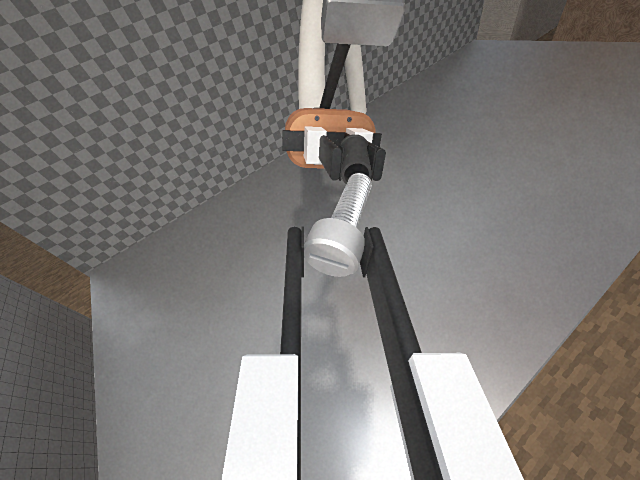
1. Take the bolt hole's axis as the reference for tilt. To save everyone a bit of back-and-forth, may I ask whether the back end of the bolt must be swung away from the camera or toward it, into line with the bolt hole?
Toward
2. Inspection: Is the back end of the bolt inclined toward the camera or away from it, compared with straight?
The back end is inclined 2.6° away from the camera.
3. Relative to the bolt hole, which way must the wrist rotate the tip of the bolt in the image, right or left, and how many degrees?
Left, 18.0 degrees
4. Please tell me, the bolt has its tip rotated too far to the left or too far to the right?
Too far to the right.
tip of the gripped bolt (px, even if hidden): (360, 182)
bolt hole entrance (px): (356, 174)
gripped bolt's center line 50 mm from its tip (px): (337, 238)
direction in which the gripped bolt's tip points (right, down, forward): [0.36, -0.74, 0.56]
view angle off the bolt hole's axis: 31.1°
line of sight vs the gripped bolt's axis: 39.1°
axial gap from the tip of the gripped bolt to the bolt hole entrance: 10.8 mm
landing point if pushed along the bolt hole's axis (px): (359, 174)
